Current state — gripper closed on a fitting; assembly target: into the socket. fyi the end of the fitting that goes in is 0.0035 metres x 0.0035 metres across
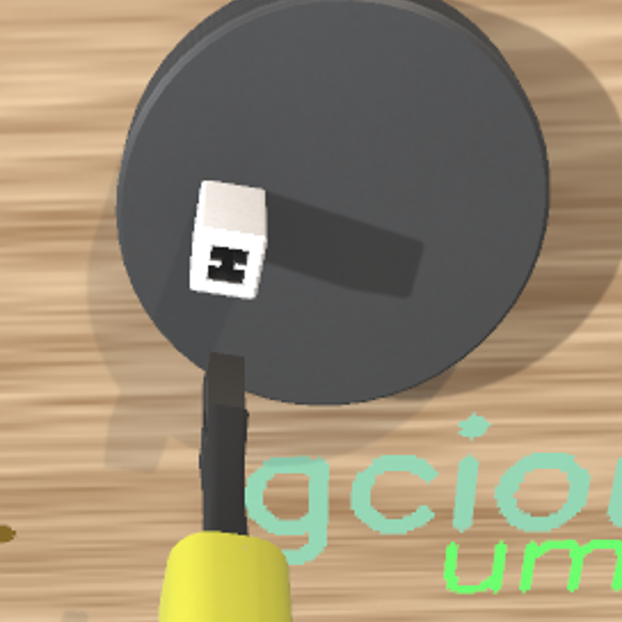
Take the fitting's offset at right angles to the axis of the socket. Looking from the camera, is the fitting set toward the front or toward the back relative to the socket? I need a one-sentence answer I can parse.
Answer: It is set toward the back.
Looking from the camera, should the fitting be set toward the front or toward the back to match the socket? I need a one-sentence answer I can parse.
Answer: It should be set toward the front.
